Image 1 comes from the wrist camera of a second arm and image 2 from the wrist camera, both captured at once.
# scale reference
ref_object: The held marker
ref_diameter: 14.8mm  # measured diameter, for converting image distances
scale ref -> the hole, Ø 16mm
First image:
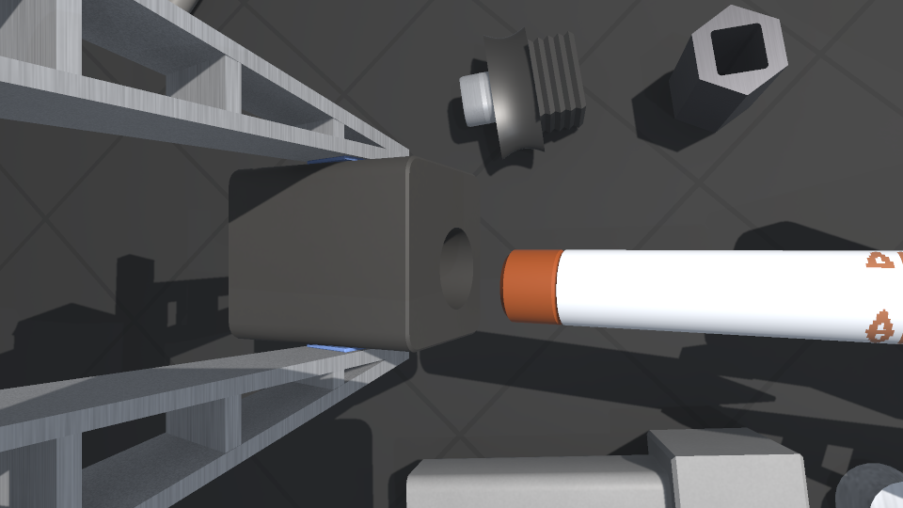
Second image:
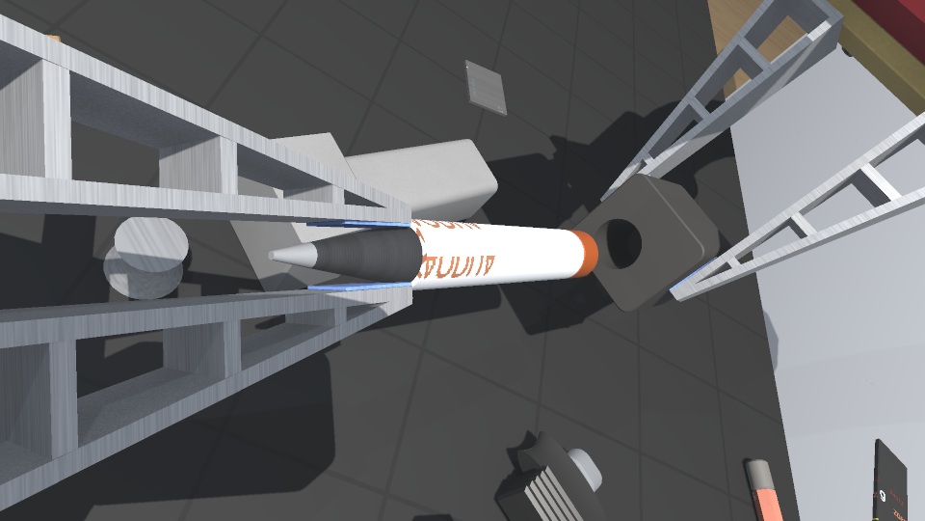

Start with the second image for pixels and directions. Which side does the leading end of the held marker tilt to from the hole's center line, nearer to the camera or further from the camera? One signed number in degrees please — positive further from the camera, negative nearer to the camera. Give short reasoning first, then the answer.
If it were straight, the held marker would be seen about 25° from end-on
It's seen about 25° from end-on
Its tail end leans 25 - 25 = 0°
=> 0
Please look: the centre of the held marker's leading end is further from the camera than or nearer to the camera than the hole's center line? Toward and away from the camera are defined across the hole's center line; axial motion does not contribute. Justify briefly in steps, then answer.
The second image: leading end at (577, 254), hole at (617, 244)
The first image: leading end at (510, 285), hole at (457, 268)
Let g be the gap along the axis, d the offset away from the second image's camera, and s the offset downward in the second image
s ≈ 3.2 mm
In the second image it looks 12.0 mm out along the axis: 0.36 g + 0.93 d - 0.02 s = 12.0
In the first image it looks 10.9 mm out along the axis: 0.91 g + 0.33 d + 0.24 s = 10.9
Solving: g = 7.5 mm, d = 10.1 mm
=> further
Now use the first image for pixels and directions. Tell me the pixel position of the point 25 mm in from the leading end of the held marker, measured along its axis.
(637, 289)
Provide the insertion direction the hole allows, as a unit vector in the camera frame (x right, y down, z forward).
[-0.91, 0.00, 0.42]
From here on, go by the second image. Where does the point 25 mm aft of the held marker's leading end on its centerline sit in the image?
(539, 254)
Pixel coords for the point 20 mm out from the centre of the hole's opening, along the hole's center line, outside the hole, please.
(591, 243)
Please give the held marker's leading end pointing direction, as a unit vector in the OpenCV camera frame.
[0.58, -0.01, 0.81]
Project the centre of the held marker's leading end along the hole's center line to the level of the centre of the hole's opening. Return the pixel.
(587, 253)
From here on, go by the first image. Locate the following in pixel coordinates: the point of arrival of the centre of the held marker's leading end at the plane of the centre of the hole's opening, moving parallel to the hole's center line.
(476, 284)
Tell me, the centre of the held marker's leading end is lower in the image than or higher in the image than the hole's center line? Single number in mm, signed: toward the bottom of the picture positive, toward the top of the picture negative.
+3.3
